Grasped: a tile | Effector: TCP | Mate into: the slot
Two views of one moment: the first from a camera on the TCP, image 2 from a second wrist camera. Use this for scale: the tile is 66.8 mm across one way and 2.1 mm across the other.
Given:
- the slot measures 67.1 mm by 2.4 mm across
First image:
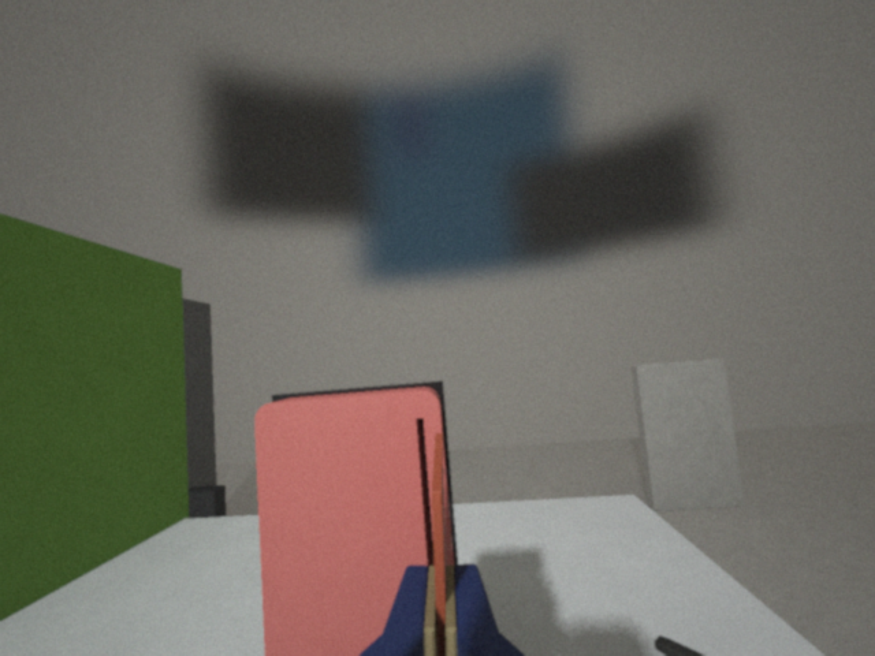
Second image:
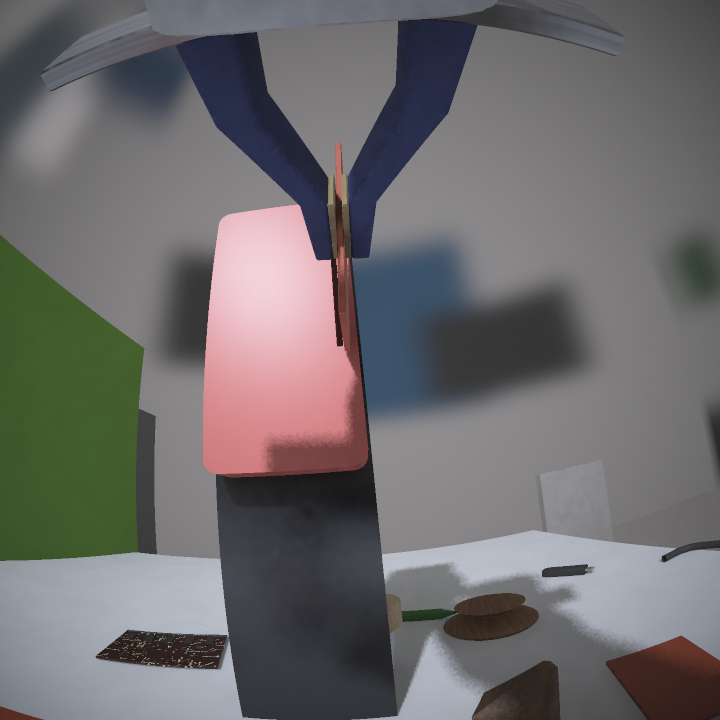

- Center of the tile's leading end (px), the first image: (442, 541)
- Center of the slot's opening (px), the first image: (428, 524)
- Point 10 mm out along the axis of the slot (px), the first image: (426, 538)
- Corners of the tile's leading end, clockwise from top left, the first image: (435, 436), (442, 435), (449, 644), (442, 644)
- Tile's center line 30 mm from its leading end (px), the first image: (442, 615)
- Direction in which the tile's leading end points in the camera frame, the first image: [0.01, -0.04, 1.00]
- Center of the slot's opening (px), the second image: (334, 273)
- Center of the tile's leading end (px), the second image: (344, 271)
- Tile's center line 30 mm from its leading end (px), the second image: (341, 231)
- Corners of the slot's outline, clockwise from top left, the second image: (327, 215), (333, 215), (343, 344), (336, 345)
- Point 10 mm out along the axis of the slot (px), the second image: (332, 259)
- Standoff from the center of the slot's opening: 5.2 mm
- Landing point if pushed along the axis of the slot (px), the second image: (345, 278)
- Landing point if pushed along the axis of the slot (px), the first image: (442, 533)
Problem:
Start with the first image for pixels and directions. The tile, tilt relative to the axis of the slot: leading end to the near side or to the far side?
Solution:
Near side
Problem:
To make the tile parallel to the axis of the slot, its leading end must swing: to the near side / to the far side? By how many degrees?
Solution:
Far side, 7°
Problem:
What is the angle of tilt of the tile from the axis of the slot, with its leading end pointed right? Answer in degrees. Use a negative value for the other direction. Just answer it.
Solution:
-1
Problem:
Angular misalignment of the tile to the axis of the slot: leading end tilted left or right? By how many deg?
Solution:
Left, 1°
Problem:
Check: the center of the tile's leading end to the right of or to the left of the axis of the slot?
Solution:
Right
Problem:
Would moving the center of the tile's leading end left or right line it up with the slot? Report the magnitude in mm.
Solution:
Left, 4.8 mm
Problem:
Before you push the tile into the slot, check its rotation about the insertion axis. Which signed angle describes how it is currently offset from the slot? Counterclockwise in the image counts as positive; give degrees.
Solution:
-3°
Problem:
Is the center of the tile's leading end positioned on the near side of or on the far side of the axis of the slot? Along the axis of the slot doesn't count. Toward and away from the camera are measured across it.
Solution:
Far side
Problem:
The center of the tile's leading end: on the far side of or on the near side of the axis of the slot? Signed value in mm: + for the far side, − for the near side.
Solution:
+2.6
